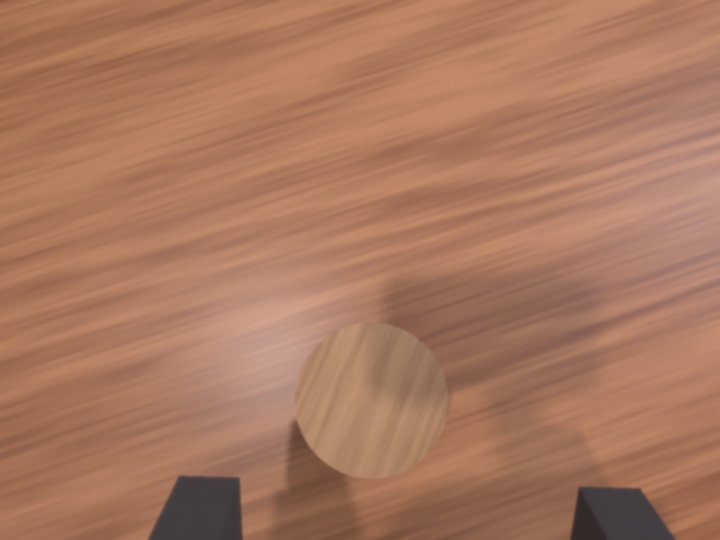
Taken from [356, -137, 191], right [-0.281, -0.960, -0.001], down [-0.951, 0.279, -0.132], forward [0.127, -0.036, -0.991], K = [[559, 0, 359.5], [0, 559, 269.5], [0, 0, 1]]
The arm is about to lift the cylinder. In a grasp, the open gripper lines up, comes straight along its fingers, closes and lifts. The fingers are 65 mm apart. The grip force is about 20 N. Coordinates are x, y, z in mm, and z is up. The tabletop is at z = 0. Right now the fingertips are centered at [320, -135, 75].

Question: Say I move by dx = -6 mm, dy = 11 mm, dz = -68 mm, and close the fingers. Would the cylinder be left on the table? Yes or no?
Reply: Yes

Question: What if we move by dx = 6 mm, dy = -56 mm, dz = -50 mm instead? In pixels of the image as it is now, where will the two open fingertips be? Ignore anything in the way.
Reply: [458, 388] and [681, 394]

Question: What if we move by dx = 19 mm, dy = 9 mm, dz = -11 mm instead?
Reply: [191, 426] and [484, 434]

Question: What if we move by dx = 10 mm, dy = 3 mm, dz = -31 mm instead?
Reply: [246, 444] and [500, 451]
